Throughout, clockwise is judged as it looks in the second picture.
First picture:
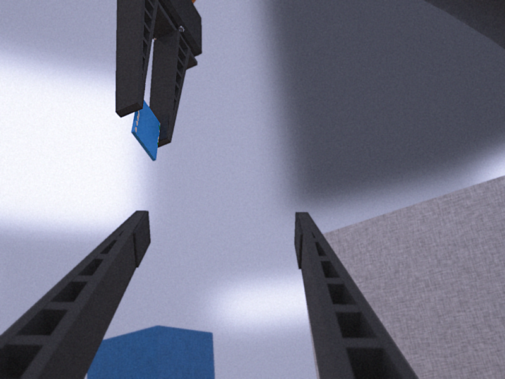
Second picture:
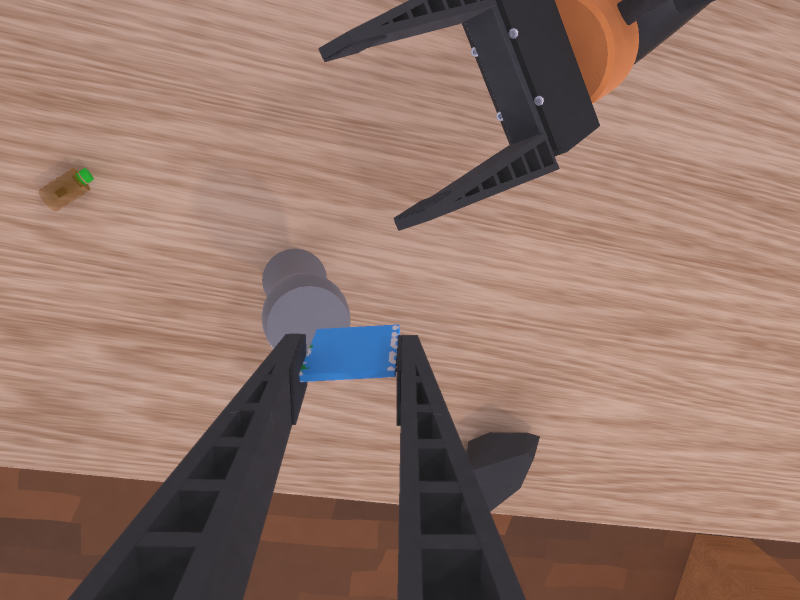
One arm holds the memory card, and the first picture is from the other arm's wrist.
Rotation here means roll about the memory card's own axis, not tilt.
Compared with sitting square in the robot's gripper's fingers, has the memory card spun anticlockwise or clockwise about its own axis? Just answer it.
anticlockwise

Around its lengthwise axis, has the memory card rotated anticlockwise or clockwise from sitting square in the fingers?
anticlockwise

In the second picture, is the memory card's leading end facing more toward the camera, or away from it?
away
